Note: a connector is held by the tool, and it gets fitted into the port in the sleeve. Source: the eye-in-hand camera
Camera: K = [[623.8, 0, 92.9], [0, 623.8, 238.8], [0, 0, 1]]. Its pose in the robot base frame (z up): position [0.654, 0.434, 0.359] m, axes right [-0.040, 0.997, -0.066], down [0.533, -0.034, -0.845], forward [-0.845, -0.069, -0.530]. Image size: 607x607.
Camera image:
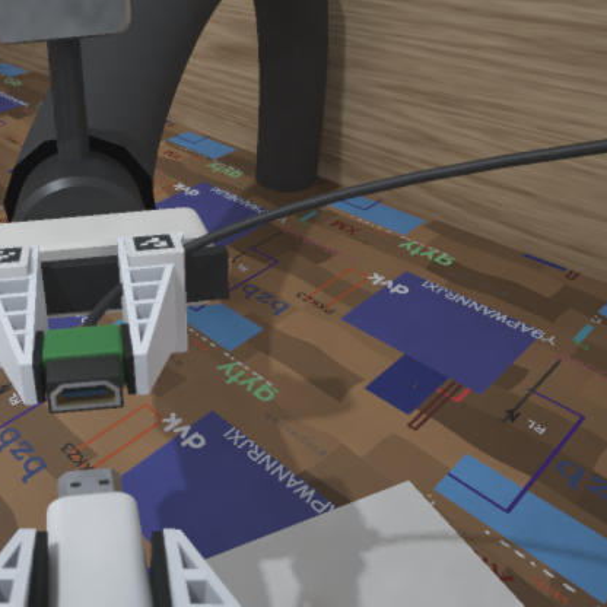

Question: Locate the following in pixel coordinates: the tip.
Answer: (89, 476)
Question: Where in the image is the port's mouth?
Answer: (85, 395)
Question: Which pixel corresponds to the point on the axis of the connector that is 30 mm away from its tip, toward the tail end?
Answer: (100, 600)
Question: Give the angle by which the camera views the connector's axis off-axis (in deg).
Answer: 44.1 degrees
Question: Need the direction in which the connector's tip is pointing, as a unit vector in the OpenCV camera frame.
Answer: [-0.07, -0.39, 0.92]
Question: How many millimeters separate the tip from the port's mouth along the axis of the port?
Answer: 17.6 mm
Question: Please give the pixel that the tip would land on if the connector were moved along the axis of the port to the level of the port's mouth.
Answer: (87, 426)
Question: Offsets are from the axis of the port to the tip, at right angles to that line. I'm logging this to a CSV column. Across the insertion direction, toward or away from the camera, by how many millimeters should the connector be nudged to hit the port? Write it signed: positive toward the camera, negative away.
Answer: 9.3
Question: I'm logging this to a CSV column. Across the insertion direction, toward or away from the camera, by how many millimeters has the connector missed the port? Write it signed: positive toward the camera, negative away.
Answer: -9.3
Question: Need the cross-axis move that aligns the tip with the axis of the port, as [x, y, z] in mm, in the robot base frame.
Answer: [-1.8, 0.0, 9.1]
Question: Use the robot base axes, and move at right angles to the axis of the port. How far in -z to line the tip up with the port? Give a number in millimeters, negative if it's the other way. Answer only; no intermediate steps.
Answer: -9.1
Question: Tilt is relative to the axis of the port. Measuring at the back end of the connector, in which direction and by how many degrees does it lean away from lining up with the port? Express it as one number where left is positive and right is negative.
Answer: -2.6°
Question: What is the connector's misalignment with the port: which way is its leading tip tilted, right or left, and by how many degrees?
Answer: Left, 2.6 degrees
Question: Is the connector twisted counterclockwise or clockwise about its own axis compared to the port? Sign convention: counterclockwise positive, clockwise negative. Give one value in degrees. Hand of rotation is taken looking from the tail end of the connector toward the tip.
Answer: -2.0
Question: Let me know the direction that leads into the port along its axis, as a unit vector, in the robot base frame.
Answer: [-0.98, -0.08, -0.19]
